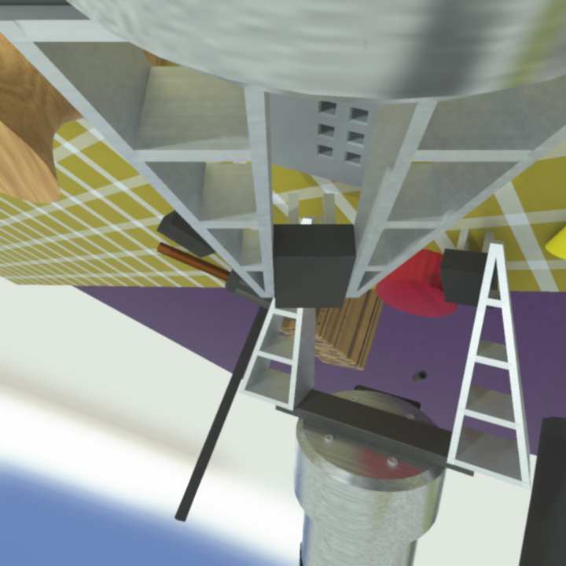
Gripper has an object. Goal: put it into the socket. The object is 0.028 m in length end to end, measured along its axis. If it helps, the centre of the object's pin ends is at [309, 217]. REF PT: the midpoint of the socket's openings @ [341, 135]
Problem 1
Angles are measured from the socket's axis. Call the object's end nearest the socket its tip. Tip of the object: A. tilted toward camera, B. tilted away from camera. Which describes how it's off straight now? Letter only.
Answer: B
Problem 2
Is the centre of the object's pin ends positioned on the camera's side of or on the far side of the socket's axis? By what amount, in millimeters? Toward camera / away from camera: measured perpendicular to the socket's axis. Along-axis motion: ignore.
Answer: far side, 1 mm
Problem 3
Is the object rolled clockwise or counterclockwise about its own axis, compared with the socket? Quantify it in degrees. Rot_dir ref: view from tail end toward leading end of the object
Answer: clockwise, 2 deg
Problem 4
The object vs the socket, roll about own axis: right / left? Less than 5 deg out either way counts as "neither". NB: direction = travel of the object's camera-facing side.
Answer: neither
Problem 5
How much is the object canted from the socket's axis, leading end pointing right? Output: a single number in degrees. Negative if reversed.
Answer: -19
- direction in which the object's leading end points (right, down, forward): [0.00, -0.88, 0.47]
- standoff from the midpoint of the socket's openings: 39 mm
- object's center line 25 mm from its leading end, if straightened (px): [285, 277]
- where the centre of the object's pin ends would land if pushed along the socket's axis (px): [340, 137]
